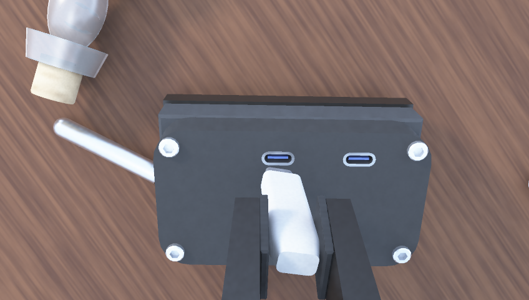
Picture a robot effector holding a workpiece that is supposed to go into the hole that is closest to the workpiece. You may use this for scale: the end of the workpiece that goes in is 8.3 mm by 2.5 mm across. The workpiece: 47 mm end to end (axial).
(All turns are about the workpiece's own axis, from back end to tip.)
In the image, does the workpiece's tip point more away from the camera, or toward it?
Away

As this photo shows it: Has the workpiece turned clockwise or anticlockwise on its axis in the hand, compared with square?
Clockwise

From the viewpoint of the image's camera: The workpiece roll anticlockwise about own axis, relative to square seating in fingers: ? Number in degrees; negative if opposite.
-10

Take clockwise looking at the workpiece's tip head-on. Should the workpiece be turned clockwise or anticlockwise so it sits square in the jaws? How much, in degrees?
10° clockwise

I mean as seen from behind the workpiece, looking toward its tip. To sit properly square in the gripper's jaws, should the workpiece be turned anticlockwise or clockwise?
Anticlockwise
